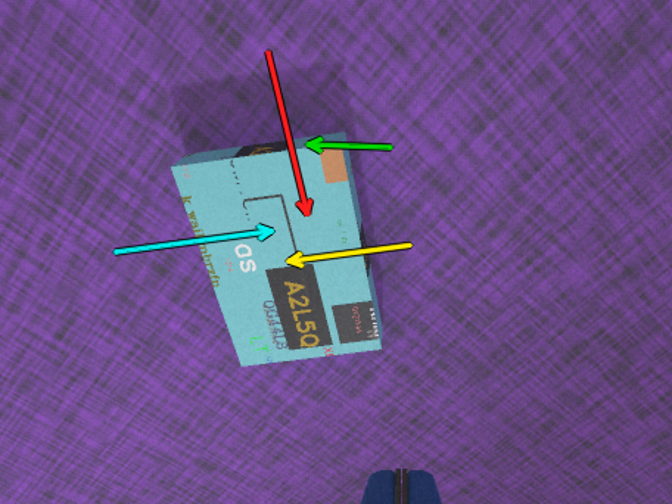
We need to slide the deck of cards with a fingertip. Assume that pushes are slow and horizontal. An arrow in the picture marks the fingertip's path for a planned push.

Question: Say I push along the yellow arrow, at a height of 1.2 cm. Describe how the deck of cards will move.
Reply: It slides along with almost no turn.
